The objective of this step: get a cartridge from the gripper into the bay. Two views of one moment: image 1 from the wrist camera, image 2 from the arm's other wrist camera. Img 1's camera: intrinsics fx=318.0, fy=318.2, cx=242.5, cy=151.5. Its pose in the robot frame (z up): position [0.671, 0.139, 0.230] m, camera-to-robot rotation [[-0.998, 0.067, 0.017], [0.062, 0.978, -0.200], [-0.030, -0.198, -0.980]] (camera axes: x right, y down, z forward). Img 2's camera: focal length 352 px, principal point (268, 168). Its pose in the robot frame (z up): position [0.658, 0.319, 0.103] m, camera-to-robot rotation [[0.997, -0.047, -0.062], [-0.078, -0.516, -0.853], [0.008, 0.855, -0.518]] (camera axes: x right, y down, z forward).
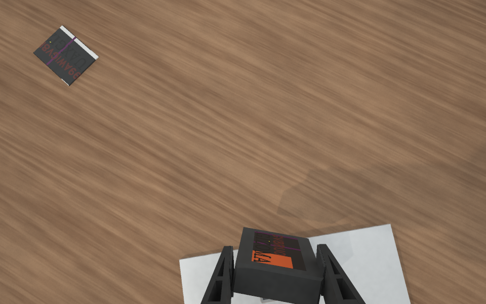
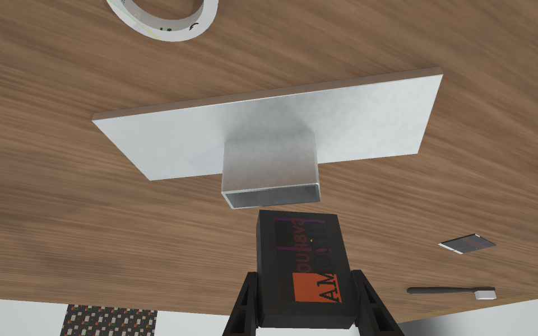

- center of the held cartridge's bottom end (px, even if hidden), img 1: (273, 243)

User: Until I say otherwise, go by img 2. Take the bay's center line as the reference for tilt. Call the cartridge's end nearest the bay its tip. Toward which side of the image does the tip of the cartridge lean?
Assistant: Left
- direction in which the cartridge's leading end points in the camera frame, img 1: [0.07, -0.08, 0.99]
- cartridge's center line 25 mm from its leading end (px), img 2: (301, 263)
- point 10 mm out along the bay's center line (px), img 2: (272, 218)
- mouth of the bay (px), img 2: (272, 197)
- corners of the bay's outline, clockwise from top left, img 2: (224, 193), (315, 185), (317, 200), (233, 208)

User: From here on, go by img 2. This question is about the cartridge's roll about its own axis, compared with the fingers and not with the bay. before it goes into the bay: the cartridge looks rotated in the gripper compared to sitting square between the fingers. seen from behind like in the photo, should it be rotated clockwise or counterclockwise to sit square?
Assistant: counterclockwise

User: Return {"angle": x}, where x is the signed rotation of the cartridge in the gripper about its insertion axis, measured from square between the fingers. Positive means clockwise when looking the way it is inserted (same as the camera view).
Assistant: {"angle": 11}
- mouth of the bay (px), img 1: (294, 280)

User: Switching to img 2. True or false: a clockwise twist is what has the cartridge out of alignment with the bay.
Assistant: True

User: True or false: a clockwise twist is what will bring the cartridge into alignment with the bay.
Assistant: False
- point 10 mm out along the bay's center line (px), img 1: (296, 284)

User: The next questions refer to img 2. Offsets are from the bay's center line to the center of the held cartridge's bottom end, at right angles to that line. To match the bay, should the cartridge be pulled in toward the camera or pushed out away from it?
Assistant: Pulled in

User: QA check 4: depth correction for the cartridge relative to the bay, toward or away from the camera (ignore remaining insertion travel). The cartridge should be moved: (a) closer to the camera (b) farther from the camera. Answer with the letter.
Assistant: a
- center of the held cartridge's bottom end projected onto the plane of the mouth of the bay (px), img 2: (295, 216)
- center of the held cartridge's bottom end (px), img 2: (295, 219)
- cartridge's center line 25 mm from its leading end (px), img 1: (275, 260)

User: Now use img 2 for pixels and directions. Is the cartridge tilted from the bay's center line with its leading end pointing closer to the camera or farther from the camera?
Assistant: farther
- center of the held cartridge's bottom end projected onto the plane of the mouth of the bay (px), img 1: (273, 242)
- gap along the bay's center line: 0.0018 m

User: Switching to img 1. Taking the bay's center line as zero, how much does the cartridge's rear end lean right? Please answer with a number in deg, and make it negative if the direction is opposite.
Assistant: -2

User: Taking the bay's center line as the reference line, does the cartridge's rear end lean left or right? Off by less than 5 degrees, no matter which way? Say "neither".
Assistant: neither
